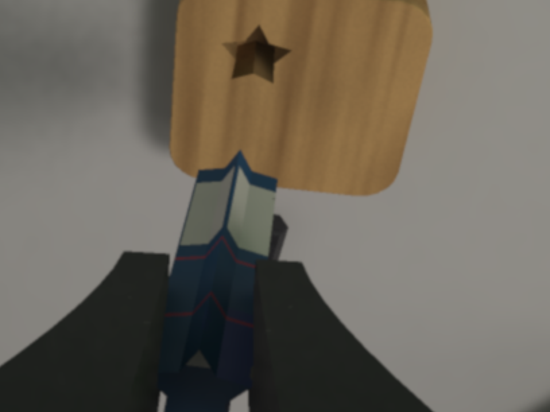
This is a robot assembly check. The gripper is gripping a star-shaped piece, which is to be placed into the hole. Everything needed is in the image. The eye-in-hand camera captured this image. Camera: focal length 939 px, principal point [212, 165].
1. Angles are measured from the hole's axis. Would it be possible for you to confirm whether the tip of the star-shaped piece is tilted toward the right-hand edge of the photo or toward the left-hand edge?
It is tilted toward the right-hand edge.
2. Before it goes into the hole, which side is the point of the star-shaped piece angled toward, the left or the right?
It's angled toward the right.
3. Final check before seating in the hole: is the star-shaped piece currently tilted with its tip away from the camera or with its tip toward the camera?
It is tilted with its tip 8.5° away from the camera.
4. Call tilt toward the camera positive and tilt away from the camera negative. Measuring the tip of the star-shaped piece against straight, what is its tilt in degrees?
-8.5°
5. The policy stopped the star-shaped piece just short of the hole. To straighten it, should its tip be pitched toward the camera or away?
Its tip should be pitched toward the camera.
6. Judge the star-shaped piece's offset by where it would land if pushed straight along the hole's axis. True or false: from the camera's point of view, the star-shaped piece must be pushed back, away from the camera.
True
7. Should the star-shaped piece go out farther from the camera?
Yes
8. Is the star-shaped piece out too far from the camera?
No
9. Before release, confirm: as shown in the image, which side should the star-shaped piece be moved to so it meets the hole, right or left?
Right
